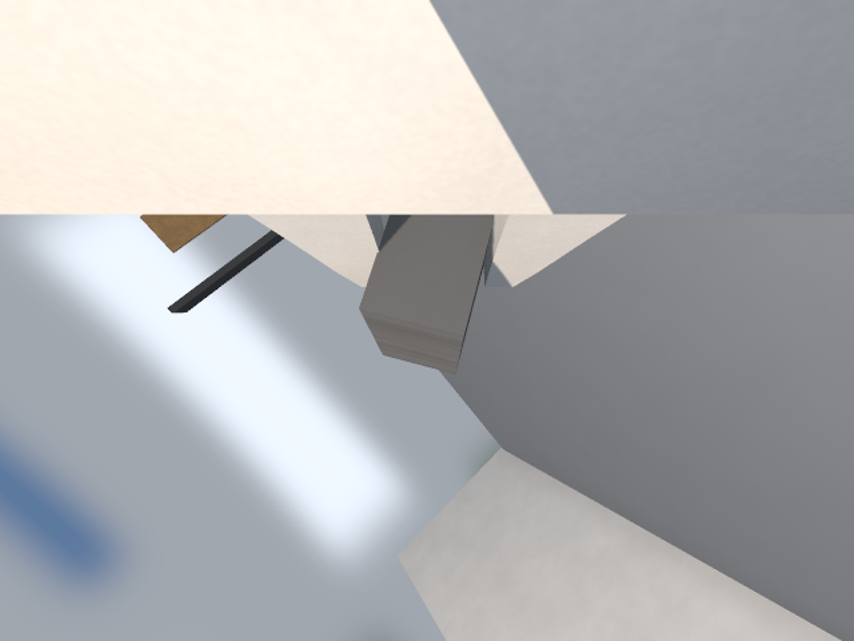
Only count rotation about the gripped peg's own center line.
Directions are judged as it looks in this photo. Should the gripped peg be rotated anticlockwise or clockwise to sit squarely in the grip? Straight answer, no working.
anticlockwise
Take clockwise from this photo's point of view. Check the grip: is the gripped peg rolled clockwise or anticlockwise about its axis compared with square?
clockwise
